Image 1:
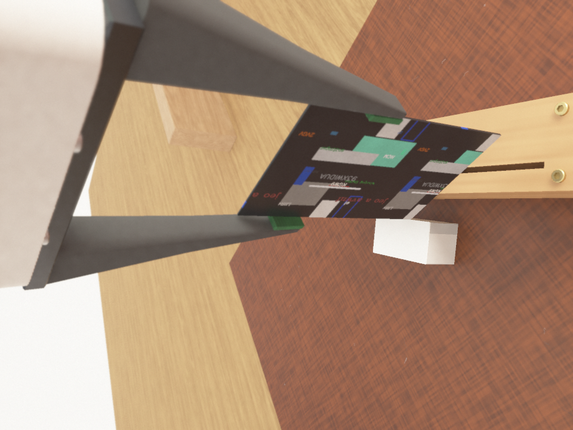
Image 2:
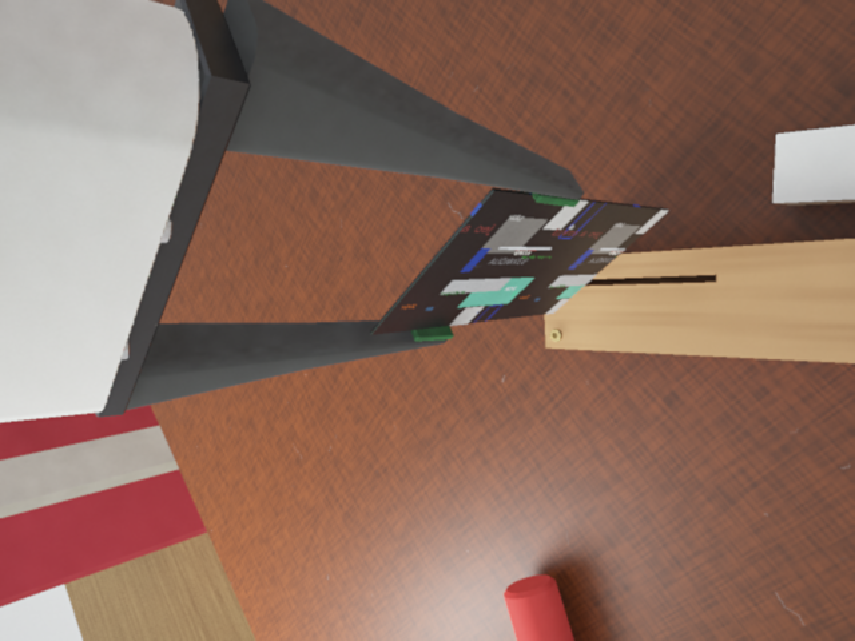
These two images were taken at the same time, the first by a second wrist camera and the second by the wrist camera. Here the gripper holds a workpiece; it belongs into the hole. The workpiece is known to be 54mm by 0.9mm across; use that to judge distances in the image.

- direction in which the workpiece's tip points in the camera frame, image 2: [0.70, -0.08, 0.71]
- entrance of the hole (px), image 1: [481, 169]
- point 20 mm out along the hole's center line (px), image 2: [608, 284]
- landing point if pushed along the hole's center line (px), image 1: [482, 184]
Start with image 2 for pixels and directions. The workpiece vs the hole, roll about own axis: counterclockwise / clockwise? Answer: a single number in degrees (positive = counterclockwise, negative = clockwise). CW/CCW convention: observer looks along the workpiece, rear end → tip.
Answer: 36.6
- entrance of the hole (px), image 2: [636, 281]
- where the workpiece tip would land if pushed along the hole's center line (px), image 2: [632, 263]
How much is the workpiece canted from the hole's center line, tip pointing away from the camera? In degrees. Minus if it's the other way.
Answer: -1.0
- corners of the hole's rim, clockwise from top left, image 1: [431, 170], [544, 161], [544, 168], [431, 175]
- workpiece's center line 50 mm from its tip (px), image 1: [357, 172]
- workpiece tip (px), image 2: [606, 265]
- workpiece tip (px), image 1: [451, 180]
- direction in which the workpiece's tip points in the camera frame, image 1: [0.84, 0.02, 0.54]
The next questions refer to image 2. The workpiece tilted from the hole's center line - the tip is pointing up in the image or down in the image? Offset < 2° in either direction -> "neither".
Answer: neither
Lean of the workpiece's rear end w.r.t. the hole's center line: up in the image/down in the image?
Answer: up
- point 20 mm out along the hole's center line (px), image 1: [449, 164]
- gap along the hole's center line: 19.6 mm
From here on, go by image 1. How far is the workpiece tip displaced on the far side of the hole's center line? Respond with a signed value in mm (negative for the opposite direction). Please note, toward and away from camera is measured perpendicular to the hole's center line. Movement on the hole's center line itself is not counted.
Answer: -2.0
